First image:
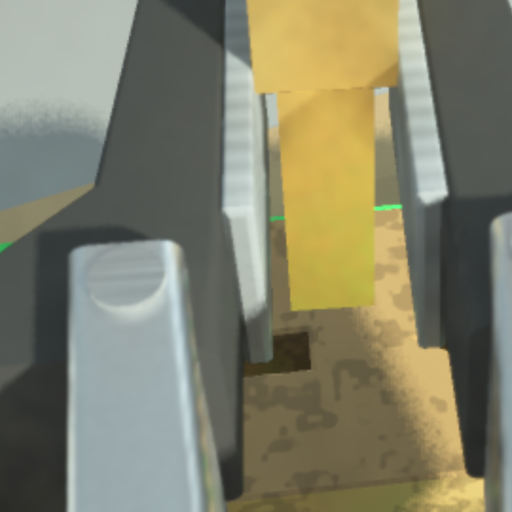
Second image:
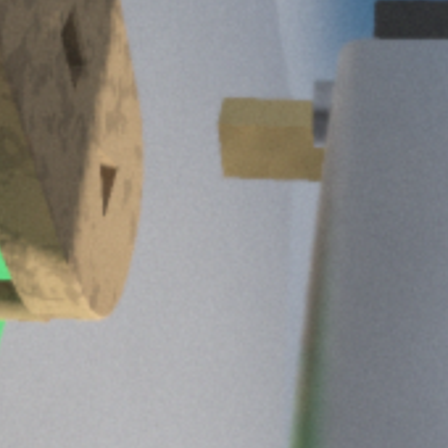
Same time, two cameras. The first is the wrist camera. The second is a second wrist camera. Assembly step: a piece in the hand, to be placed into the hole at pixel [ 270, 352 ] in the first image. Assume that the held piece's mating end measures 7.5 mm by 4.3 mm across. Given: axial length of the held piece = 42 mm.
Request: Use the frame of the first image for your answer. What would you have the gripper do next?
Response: Shift the piece 6.5 mm left and 6.1 mm away from the camera. Then slide it straight in.
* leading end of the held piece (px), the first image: (331, 289)
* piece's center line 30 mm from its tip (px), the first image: (323, 42)
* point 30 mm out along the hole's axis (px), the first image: (243, 147)
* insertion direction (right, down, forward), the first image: [0.02, 0.75, 0.67]
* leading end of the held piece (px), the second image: (223, 137)
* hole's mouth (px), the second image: (75, 51)
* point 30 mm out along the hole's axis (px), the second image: (352, 53)
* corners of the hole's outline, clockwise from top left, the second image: (74, 7), (87, 66), (76, 94), (62, 34)
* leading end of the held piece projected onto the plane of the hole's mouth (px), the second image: (73, 135)
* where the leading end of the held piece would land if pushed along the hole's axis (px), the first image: (339, 393)
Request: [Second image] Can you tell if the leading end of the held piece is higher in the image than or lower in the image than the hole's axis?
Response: lower
